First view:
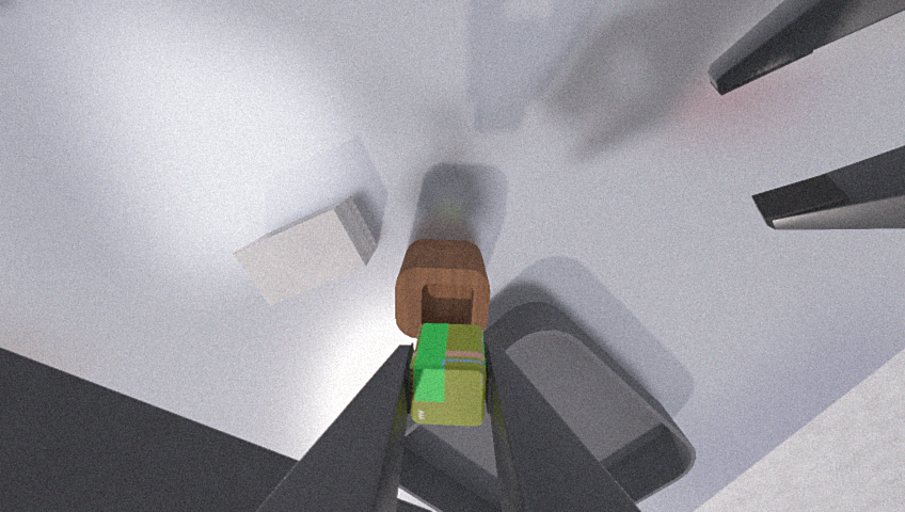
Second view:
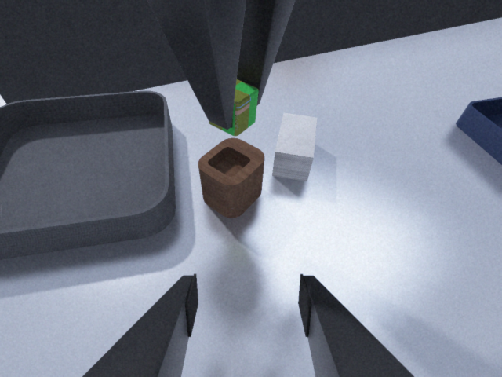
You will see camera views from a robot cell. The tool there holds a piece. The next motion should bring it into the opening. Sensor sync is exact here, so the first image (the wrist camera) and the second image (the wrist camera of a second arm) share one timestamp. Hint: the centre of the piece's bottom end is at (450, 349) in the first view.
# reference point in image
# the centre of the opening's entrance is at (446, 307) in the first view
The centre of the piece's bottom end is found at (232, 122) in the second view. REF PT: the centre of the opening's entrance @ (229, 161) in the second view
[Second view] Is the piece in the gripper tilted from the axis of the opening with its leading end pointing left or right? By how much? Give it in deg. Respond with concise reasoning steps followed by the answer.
Leading end at (232, 122)
10 mm back along its center line: (232, 107)
If it were straight, that would be at (232, 107)
The difference has a component of 0.9 px right
At about 1.85 px/mm, that's 0.9 / 1.85 = 0.5 mm
Its rear end leans asin(0.5 / 10) = 3° that way, so its leading end points left
=> left, 3 degrees
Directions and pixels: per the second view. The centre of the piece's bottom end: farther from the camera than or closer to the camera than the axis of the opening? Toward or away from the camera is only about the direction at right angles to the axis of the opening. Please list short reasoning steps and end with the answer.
The second view: leading end at (232, 122), opening at (229, 161)
The first view: leading end at (450, 349), opening at (446, 307)
Let g be the gap along the axis, d the offset away from the second view's camera, and s the offset to the right in the second view
s ≈ 2.6 mm
In the second view it looks 21.5 mm out along the axis: 0.72 g + 0.7 d - 0.01 s = 21.5
In the first view it looks 1.5 mm across the axis (right is positive): -0.78 d - 0.63 s = 1.5
Solving: g = 33.8 mm, d = -4.0 mm
=> closer
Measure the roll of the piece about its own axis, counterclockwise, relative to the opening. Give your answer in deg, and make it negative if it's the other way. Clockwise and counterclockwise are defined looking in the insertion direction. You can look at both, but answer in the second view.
3
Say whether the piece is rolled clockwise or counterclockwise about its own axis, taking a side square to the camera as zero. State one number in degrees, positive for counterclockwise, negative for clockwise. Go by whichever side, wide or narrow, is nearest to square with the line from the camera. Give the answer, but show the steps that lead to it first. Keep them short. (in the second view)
Across its leading end, its midline runs from (219, 116) to (245, 129)
Square to the camera, that would run from (215, 122) to (248, 123)
So it's rolled about 36° clockwise
=> -36
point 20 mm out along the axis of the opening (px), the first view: (446, 335)
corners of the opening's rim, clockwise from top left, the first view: (421, 283), (474, 285), (470, 330), (420, 328)
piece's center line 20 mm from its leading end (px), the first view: (447, 396)
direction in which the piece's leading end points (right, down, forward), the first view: [0.06, -0.33, 0.94]
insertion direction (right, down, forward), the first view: [0.00, -0.35, 0.94]
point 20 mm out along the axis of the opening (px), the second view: (228, 137)
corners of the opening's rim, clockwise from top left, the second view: (205, 162), (227, 145), (252, 159), (231, 178)
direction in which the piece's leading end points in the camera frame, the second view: [-0.07, 0.68, 0.73]
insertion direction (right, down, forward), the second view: [-0.02, 0.65, 0.76]
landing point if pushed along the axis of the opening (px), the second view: (233, 165)
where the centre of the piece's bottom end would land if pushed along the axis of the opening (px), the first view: (450, 297)
